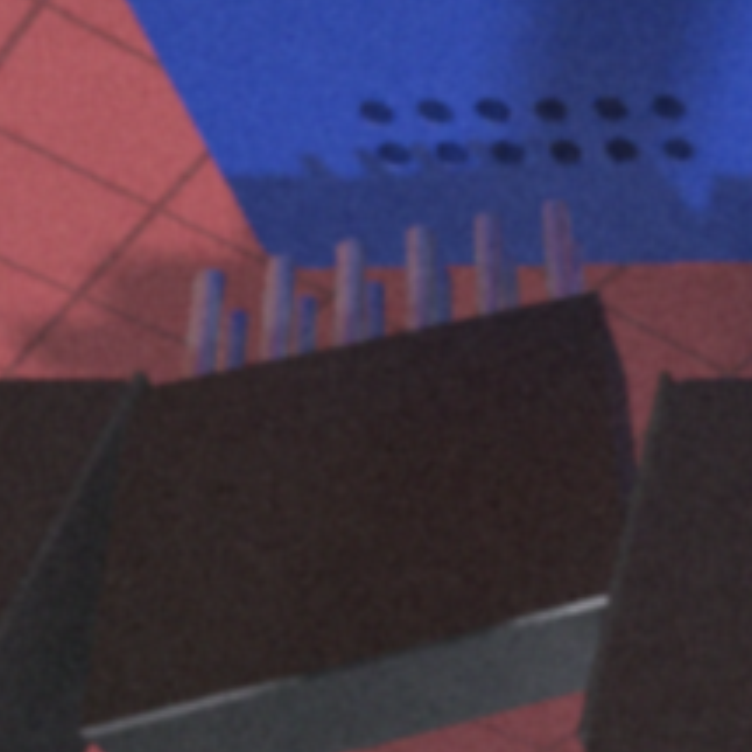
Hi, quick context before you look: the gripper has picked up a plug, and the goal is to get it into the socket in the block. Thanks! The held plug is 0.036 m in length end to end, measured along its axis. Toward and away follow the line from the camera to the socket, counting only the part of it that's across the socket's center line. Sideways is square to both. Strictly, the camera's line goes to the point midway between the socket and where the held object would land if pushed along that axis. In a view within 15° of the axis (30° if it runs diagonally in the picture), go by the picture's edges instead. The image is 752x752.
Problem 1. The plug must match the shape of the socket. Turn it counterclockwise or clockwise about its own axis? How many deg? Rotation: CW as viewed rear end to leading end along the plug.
1° counterclockwise
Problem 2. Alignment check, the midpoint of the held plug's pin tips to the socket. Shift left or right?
Right
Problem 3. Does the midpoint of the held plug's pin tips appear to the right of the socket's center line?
No
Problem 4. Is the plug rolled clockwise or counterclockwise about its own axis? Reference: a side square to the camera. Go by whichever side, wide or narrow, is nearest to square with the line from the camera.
Counterclockwise
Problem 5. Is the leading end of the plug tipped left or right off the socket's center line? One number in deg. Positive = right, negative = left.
-16
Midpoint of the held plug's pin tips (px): (396, 261)
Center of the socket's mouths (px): (528, 133)
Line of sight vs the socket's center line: 47°
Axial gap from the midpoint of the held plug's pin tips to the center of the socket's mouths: 17 mm
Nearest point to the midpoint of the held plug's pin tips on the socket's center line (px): (475, 282)
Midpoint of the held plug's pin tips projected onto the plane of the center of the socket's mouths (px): (457, 112)
